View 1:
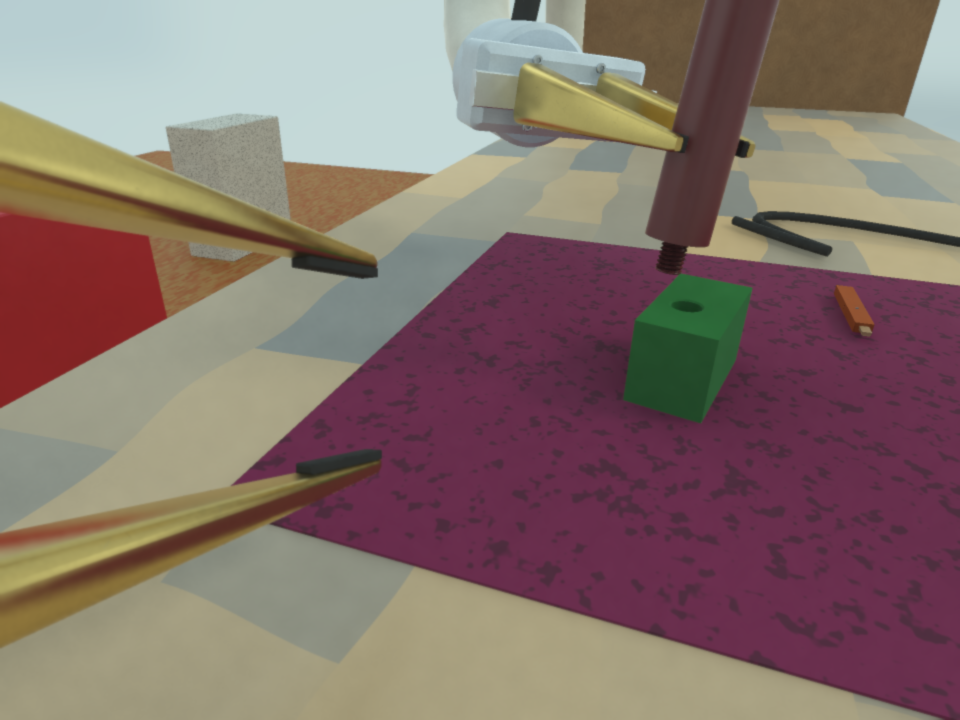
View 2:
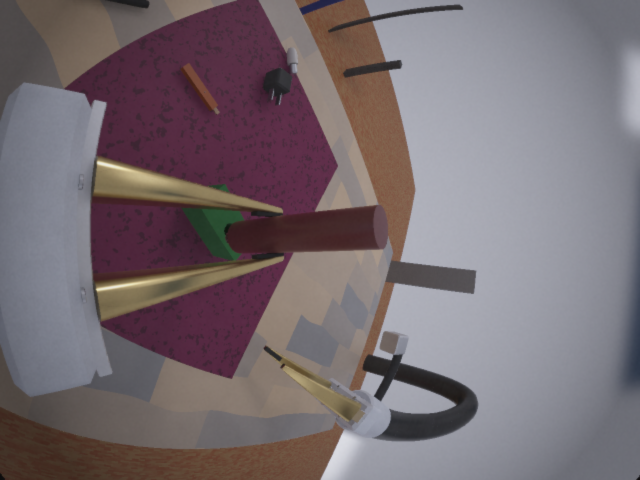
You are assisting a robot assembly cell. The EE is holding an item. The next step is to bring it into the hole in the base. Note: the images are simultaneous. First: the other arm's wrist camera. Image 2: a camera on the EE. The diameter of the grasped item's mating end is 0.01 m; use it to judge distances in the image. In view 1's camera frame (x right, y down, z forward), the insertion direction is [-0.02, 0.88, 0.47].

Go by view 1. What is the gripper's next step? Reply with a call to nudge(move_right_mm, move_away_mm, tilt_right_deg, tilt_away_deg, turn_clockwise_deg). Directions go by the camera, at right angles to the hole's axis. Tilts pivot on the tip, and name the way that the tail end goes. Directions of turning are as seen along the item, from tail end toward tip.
nudge(8.8, -3.8, -5, -6, 0)
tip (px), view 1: [667, 271]
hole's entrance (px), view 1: [686, 305]
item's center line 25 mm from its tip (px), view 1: [686, 204]
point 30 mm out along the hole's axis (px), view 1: [701, 226]
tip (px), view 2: [230, 237]
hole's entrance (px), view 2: [230, 230]
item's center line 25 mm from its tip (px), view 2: [251, 236]
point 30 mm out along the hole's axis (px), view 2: [255, 233]
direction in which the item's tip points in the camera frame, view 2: [-0.84, 0.06, 0.54]
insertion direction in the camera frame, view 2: [-0.85, -0.08, 0.52]
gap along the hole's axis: 11.0 mm
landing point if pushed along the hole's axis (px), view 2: [221, 236]
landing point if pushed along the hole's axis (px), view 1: [663, 298]
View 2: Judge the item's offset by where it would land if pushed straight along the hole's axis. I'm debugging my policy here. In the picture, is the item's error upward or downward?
Downward
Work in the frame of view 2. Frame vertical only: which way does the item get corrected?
Toward the top
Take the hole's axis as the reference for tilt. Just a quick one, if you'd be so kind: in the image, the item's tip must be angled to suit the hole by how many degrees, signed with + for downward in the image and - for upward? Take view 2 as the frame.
-8°
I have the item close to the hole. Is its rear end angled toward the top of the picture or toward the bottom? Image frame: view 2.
Top
